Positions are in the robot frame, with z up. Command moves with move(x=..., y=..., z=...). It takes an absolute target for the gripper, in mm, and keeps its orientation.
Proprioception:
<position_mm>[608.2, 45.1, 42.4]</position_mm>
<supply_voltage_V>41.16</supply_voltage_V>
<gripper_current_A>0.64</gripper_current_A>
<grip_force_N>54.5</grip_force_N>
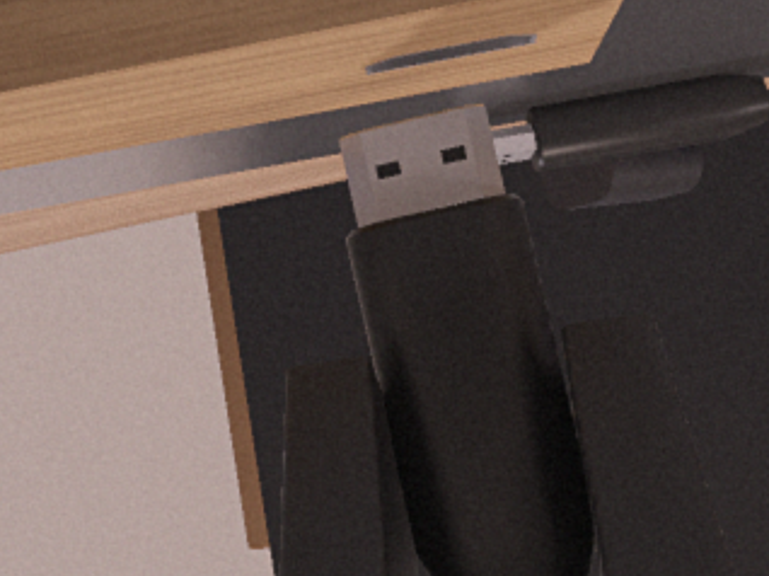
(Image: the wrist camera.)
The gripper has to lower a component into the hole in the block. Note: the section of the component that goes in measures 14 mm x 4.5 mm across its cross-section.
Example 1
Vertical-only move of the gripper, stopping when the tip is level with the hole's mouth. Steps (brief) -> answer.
Now at [608.2, 45.1, 42.4]
Move by [0.0, 0.0, -4.8]
x: 608.2 + 0.0 = 608.2
y: 45.1 + 0.0 = 45.1
z: 42.4 - 4.8 = 37.6
Final answer: move(x=608.2, y=45.1, z=37.6)
